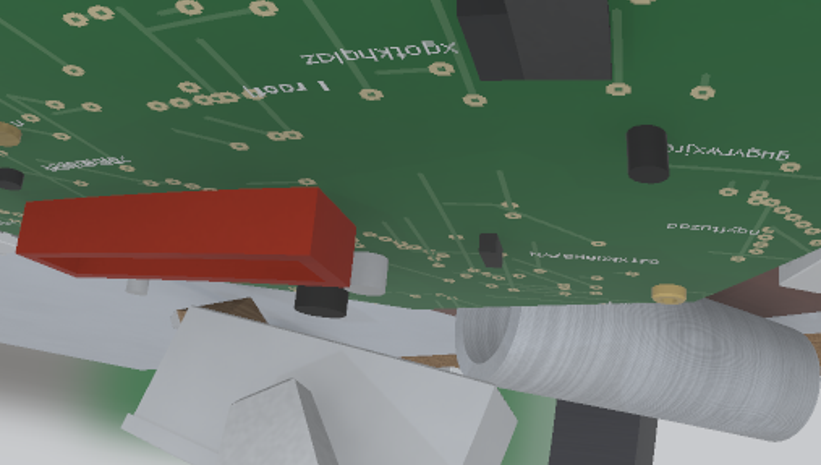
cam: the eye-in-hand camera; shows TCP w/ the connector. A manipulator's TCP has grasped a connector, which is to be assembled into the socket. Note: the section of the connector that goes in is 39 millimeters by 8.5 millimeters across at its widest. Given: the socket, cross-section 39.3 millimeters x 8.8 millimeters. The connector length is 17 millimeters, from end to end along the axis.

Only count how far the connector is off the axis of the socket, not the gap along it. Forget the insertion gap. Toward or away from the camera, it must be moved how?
Away from the camera
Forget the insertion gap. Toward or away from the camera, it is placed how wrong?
Too much toward the camera
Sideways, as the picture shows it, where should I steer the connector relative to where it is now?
Further left
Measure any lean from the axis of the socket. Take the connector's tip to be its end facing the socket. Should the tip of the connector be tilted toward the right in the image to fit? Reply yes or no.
no
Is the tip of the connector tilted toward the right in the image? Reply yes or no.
yes
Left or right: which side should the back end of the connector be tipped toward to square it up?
Right
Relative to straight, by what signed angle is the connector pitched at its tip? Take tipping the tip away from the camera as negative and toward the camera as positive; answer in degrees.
-4°
